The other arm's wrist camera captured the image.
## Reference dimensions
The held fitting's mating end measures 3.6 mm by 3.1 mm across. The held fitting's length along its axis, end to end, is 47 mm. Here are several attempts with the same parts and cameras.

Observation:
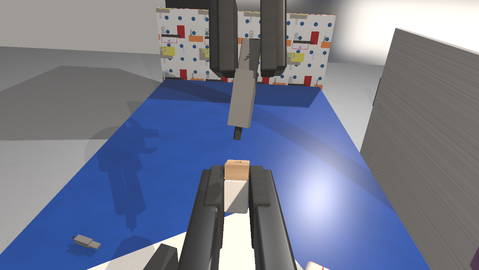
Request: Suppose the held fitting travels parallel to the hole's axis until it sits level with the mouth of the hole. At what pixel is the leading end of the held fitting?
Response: (236, 162)

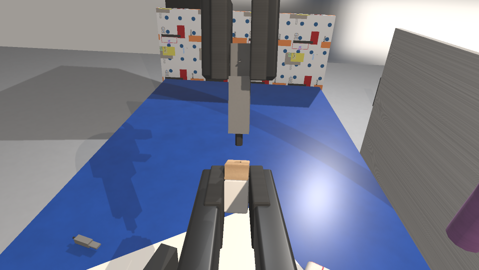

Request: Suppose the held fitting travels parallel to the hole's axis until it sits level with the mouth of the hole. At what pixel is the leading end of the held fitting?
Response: (238, 162)

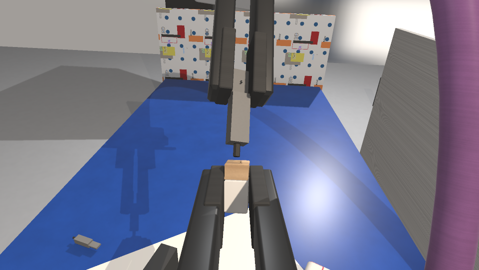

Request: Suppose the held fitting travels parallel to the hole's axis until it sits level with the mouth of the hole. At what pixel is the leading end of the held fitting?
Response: (236, 161)
